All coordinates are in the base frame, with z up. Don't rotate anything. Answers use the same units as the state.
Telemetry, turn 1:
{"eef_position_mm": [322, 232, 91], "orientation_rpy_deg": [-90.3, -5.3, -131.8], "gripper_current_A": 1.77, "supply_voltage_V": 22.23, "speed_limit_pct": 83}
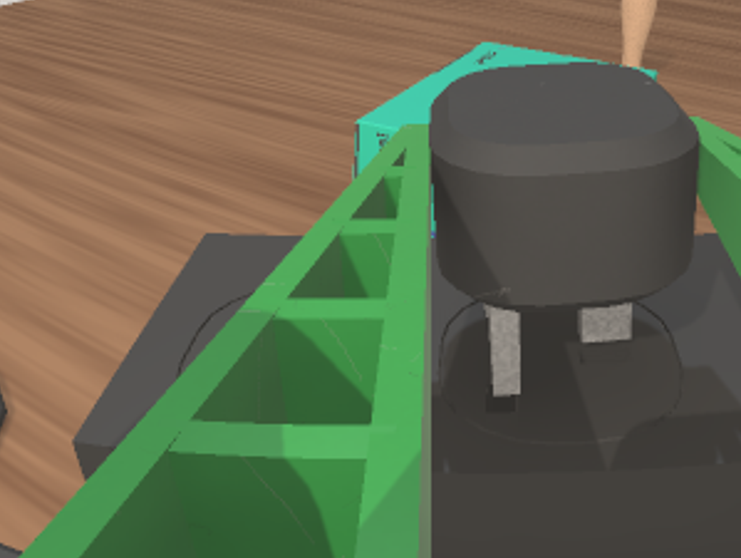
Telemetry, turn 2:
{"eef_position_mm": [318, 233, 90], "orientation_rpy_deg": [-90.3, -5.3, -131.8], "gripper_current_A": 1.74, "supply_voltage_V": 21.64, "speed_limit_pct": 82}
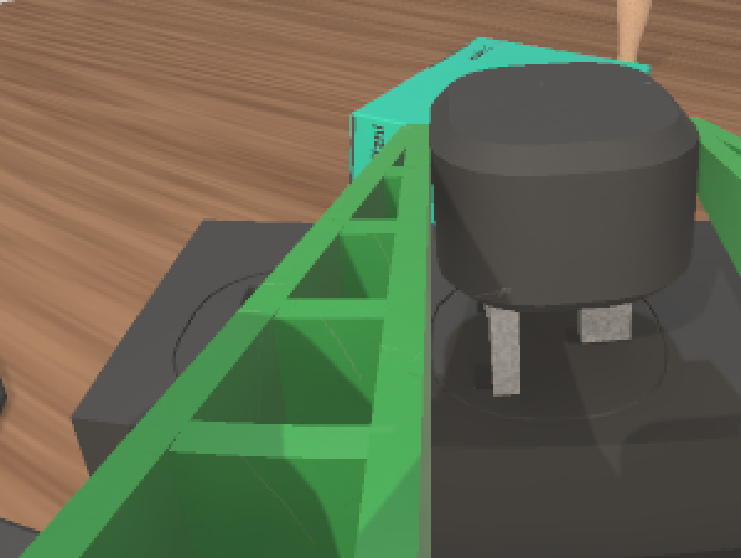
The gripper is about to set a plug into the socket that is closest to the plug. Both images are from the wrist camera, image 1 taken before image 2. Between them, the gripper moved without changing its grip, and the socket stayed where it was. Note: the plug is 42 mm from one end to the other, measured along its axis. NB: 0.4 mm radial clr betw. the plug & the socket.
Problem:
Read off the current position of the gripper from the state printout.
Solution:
[318, 233, 90]
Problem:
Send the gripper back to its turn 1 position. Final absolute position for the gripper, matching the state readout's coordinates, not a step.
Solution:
[322, 232, 91]
